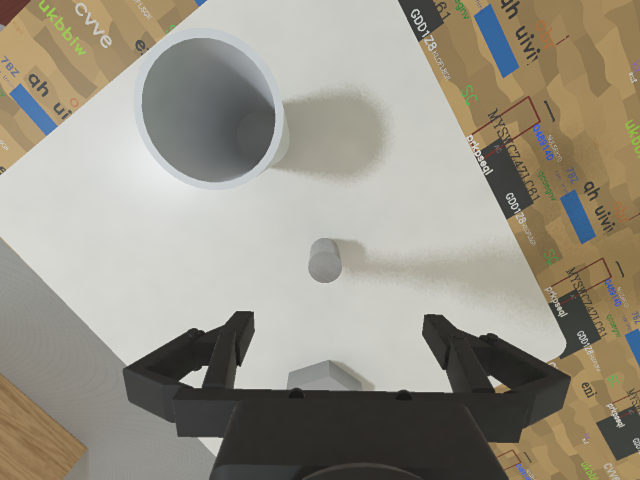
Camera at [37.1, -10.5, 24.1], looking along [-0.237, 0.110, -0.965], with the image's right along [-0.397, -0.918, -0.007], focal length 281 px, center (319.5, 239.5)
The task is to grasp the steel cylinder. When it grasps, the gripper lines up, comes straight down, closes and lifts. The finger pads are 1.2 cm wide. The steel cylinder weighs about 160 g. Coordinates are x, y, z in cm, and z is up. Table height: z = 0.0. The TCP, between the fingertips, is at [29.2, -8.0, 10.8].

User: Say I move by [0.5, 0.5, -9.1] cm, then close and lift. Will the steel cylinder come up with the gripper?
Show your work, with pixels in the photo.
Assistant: Open fingertips: [271, 259] and [377, 261]
Their height above the table: 1.8 cm
Way in: clear.
The fingers overlap it by 2.2 cm from their tips.
Width at the pads: 2.5 cm
Once gripped, the pads press on it head-on.
Weight: about 160 g
Center of mass: [324, 258], 0.2 cm horizontally from the middle of where it's gripped
The pads can hold that.
Answer: Yes.
